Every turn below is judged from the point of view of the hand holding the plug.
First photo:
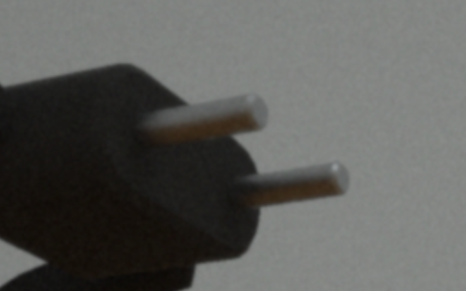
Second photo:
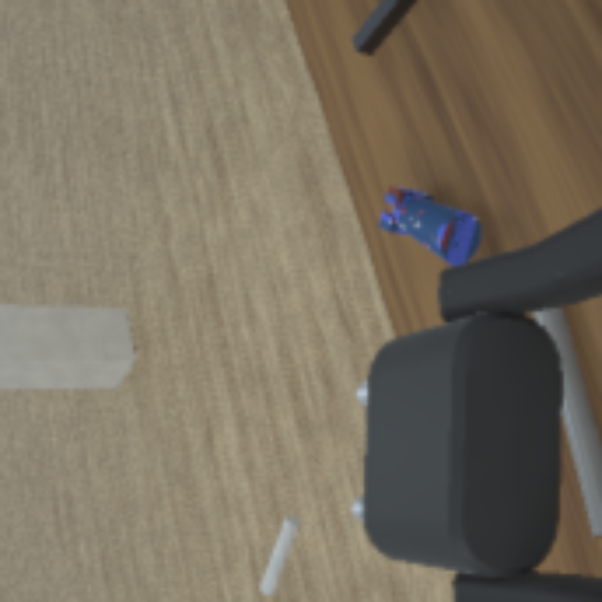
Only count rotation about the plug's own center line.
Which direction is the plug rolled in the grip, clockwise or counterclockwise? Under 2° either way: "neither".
clockwise
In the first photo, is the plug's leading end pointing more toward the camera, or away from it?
toward
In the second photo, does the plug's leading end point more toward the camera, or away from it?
away
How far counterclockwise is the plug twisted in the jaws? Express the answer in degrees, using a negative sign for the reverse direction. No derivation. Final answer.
-5
